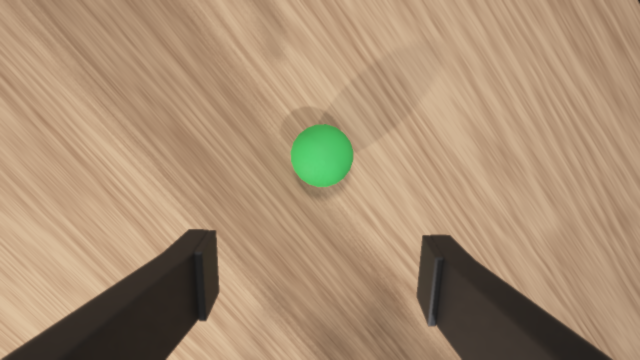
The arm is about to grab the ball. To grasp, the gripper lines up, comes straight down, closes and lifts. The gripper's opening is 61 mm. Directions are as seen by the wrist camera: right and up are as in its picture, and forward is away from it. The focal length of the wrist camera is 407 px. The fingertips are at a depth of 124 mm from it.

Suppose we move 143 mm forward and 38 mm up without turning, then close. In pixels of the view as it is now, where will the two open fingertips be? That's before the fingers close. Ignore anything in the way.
[272, 160] and [365, 162]

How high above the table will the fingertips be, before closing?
27 mm

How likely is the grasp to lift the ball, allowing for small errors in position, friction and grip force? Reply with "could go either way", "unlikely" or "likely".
could go either way

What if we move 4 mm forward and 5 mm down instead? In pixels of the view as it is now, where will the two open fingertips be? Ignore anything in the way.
[221, 275] and [415, 279]

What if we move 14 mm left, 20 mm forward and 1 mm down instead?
[191, 254] and [364, 258]
